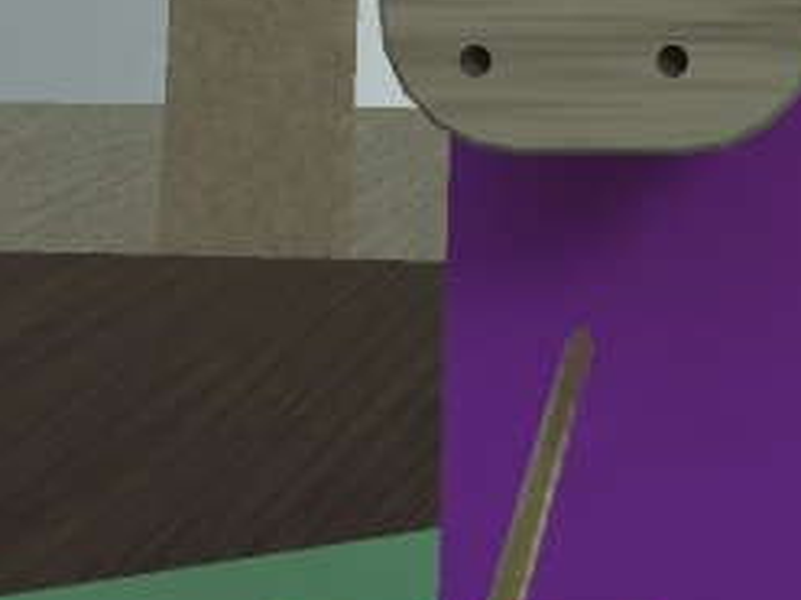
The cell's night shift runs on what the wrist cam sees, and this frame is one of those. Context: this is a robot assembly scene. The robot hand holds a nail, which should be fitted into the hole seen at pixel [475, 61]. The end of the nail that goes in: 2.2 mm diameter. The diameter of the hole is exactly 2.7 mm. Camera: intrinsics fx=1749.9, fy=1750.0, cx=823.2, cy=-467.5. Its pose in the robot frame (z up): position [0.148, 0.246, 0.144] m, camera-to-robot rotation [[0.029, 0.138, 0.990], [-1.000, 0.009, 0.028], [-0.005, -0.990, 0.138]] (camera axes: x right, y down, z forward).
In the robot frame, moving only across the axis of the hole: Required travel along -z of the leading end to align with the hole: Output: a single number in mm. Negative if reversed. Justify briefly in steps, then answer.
Move right ≈ -10.9 mm, along [0.00, -1.00, -0.01]
Move down in the image ≈ -18.6 mm, along [0.00, 0.01, -1.00]
z: -10.9 × -0.01 + -18.6 × -1.0 = 18.7 mm
Answer: -18.7

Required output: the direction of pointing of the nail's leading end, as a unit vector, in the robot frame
[0.99, 0.03, 0.17]

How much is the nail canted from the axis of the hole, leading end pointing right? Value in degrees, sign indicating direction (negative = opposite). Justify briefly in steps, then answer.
Leading end at (585,326)
30 mm back along its center line: (516,567)
If it were straight, that would be at (504,480)
The difference has a component of 13.0 px right
At about 16.43 px/mm, that's 13.0 / 16.43 = 0.8 mm
Its back end leans asin(0.8 / 30) = 2° that way, so its leading end points left
Answer: -2

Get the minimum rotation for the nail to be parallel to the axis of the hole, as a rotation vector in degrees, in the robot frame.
[0, 10, -1]

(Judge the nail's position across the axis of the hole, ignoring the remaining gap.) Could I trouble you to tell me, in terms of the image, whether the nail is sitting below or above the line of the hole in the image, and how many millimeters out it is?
Below, 18.6 mm

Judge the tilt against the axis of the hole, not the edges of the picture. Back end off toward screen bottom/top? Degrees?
Toward screen bottom, 10°

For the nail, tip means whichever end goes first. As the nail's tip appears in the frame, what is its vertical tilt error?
Tip tilted up

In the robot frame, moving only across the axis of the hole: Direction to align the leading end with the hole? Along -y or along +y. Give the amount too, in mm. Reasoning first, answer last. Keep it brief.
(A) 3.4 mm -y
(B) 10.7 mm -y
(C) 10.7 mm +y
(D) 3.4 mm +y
Move right ≈ -10.9 mm, along [0.00, -1.00, -0.01]
Move down in the image ≈ -18.6 mm, along [0.00, 0.01, -1.00]
y: -10.9 × -1.0 + -18.6 × 0.01 = 10.7 mm
Answer: C
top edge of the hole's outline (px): (475,44)
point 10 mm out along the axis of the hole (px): (446,81)
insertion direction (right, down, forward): [0.03, 0.14, 0.99]
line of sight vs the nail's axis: 27°
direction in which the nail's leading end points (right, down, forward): [0.00, -0.03, 1.00]
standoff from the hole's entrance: 8.0 mm
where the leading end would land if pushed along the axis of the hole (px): (601,296)
